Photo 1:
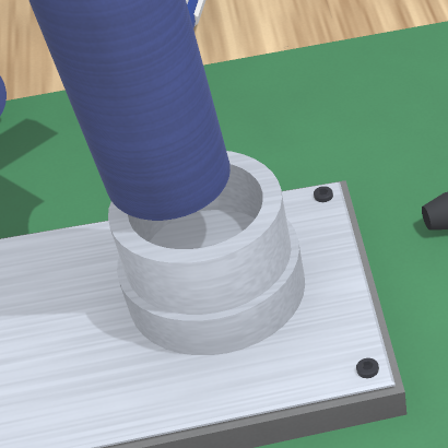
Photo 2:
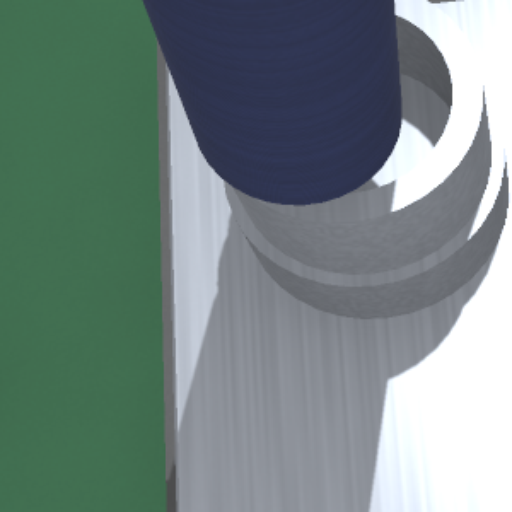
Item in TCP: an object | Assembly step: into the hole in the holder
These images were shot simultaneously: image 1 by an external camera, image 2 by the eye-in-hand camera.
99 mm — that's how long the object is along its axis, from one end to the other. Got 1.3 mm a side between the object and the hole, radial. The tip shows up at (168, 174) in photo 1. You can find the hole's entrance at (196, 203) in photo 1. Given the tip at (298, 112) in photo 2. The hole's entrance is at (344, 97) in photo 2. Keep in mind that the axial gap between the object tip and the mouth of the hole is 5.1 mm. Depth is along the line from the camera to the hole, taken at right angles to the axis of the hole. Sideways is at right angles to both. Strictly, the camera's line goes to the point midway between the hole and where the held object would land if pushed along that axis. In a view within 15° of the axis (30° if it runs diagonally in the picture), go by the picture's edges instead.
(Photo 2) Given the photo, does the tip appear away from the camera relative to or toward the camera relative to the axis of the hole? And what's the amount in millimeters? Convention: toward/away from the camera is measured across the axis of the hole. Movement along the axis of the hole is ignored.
Toward, 3.4 mm
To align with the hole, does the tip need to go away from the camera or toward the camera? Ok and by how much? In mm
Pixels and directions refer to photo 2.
Away, 3.4 mm
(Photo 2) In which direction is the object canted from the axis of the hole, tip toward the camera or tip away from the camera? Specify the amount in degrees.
Away, 3.1°
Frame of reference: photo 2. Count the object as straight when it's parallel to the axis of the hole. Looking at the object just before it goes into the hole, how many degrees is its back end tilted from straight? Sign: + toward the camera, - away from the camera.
+3.1°
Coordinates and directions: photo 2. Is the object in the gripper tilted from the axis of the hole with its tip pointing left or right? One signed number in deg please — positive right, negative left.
-5.0
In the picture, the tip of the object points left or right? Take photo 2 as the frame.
left
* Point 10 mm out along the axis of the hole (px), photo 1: (187, 171)
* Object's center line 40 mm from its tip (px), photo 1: (123, 41)
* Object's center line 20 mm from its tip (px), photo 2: (279, 27)
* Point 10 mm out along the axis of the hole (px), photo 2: (331, 56)
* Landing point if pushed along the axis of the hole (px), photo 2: (305, 131)
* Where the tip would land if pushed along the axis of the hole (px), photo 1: (173, 191)
